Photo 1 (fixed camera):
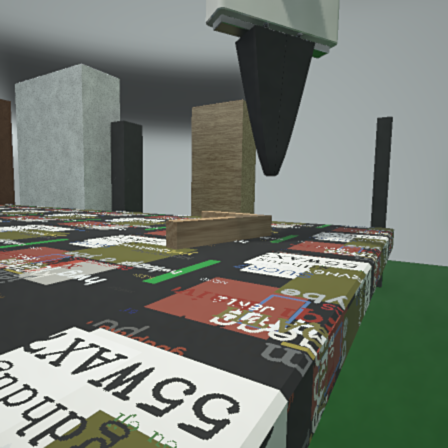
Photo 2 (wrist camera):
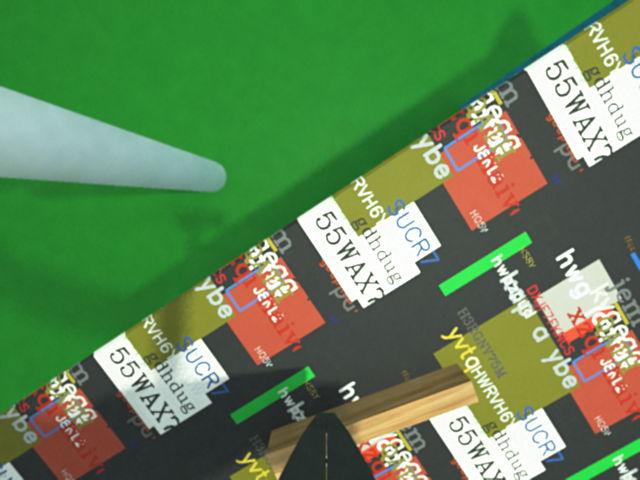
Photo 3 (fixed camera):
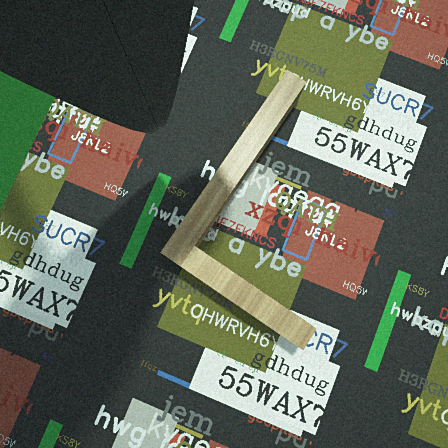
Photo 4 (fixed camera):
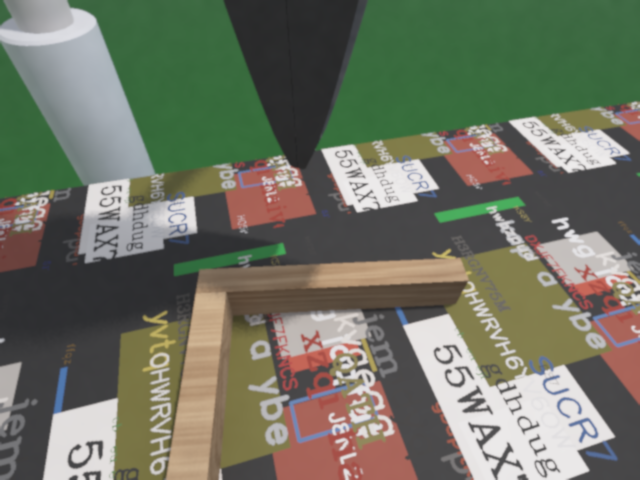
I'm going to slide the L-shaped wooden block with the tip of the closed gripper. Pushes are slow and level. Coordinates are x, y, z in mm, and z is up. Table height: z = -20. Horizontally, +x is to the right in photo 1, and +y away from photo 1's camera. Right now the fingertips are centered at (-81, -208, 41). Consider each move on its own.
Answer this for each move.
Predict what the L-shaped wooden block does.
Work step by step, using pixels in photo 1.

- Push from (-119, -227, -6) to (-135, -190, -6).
Center of mass: (227, 226)
Path: (228, 230) to (211, 225)
Looking along the push, its line passes 26 mm left of the center of mass.
Pushing on the left turns it clockwise.
Answer: It slides, and turns clockwise by about 15° (seen from above).

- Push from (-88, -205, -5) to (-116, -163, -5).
Center of mass: (227, 226)
Path: (261, 227) to (230, 222)
Looking along the push, its line passes 2 mm right of the center of mass.
That leaves almost no lever to turn it.
Answer: It slides along with almost no turn.

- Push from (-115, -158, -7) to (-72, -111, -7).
Center of mass: (227, 226)
Path: (231, 223) to (265, 220)
The line of the push goes through the center of mass.
That leaves almost no lever to turn it.
Answer: It slides along with almost no turn.

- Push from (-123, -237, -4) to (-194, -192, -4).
Center of mass: (227, 226)
Path: (223, 228) to (149, 222)
Looking along the push, its line passes 66 mm left of the center of mass.
Pushing on the left turns it clockwise.
Answer: It slides, and turns clockwise by about 35° (seen from above).

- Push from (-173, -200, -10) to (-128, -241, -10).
Center of mass: (227, 226)
Path: (170, 230) to (217, 237)
Looking along the push, its line passes 64 mm right of the center of mass.
Pushing on the right turns it counterclockwise.
Answer: It slides, and turns counterclockwise by about 25° (seen from above).

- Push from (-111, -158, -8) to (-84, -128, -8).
Center of mass: (227, 226)
Path: (235, 225) to (257, 223)
Looking along the push, its line passes 2 mm right of the center of mass.
That leaves almost no lever to turn it.
Answer: It slides along with almost no turn.
